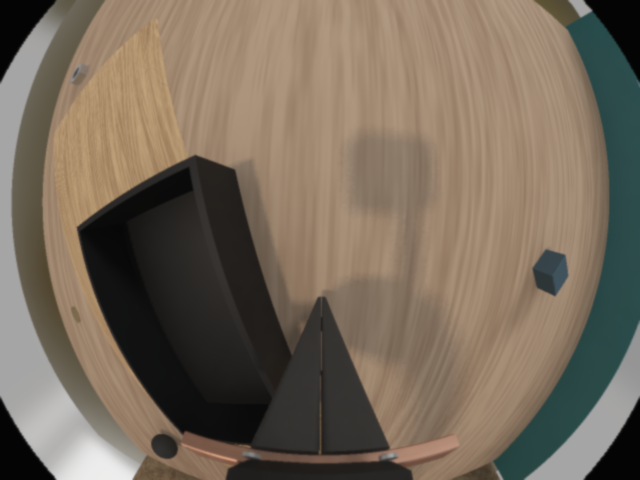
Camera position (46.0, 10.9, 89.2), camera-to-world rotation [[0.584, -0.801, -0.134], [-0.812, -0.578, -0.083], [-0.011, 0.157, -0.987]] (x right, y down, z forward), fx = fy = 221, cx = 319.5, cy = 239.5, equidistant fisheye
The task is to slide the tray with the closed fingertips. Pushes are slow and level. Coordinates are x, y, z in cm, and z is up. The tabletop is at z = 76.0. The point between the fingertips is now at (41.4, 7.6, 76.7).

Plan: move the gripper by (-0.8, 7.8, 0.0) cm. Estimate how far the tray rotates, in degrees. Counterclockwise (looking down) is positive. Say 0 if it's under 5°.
19
